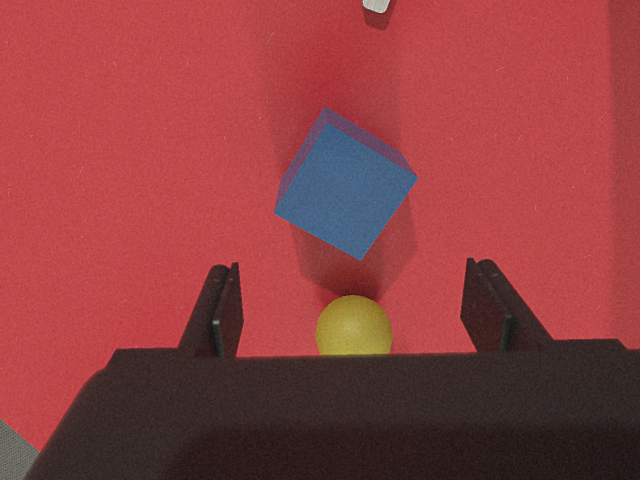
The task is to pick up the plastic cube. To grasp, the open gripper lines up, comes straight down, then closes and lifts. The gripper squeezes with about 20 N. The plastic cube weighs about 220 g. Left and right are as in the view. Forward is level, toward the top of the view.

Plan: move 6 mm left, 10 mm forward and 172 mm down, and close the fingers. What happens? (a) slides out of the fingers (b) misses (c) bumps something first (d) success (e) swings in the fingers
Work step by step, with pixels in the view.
Open fingertips: (268, 136) and (375, 134)
Their height above the table: 39 mm
Way in: a finger hits the plastic cube at (379, 154).
Answer: c

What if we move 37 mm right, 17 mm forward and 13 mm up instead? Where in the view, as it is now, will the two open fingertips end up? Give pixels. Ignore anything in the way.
(373, 259) and (625, 254)

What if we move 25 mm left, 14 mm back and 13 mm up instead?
(147, 360) and (379, 355)

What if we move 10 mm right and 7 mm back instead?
(277, 312) and (494, 308)

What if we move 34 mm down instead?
(254, 244) and (436, 241)

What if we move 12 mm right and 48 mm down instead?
(289, 229) and (458, 226)

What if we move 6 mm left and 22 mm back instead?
(228, 355) and (436, 351)

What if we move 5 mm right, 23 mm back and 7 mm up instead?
(259, 370) and (475, 365)

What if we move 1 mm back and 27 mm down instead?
(252, 255) and (440, 252)
